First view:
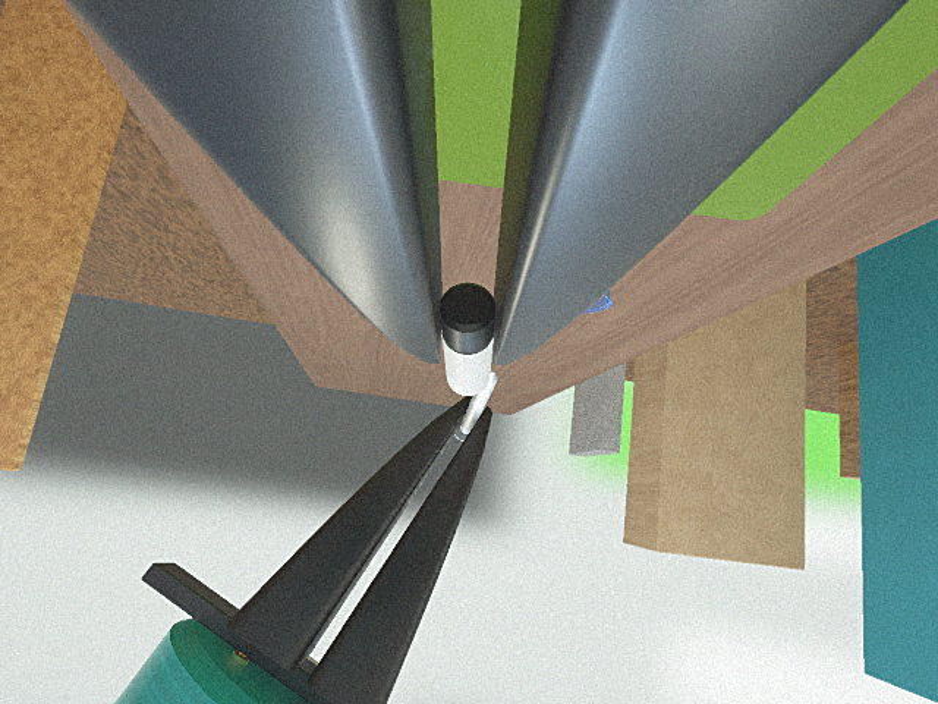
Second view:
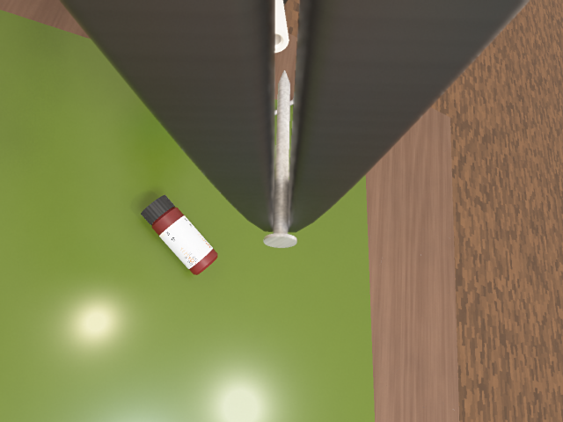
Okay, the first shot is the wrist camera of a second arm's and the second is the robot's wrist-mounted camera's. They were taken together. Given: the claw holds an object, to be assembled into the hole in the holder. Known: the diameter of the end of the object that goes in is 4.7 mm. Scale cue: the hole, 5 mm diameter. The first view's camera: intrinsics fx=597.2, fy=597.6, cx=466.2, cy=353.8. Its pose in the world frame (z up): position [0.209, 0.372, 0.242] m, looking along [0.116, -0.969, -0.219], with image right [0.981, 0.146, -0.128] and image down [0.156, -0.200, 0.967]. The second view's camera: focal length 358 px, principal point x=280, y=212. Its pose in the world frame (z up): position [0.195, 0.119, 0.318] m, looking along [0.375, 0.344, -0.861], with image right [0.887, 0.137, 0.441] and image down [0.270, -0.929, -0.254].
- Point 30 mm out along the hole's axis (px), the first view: x=468, y=411
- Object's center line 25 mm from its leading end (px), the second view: x=283, y=121
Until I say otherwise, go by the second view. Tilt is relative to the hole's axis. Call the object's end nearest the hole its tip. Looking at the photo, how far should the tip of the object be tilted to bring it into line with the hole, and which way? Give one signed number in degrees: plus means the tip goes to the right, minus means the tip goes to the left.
-7°
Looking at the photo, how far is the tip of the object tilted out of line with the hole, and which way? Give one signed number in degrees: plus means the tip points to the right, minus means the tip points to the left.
7°
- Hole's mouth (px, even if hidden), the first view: x=468, y=375
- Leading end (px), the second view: x=284, y=71
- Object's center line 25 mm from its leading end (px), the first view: x=481, y=395
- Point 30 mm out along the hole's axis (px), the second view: x=282, y=101
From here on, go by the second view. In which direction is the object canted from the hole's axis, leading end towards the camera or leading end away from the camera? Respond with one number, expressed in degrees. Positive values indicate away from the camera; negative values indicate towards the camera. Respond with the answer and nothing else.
1
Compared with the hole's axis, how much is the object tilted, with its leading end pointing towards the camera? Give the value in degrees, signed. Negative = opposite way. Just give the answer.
-1
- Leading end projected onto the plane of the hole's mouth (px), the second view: x=282, y=55
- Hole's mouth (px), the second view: x=275, y=41
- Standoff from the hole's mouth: 8.5 mm
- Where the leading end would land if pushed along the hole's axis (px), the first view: x=493, y=358
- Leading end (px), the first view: x=492, y=371
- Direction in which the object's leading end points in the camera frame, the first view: [0.10, -0.33, -0.94]
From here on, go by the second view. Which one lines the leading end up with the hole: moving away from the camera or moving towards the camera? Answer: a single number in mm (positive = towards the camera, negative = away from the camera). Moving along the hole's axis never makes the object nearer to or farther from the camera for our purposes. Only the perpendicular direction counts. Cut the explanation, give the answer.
7.3
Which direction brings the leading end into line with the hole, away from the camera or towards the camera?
Towards
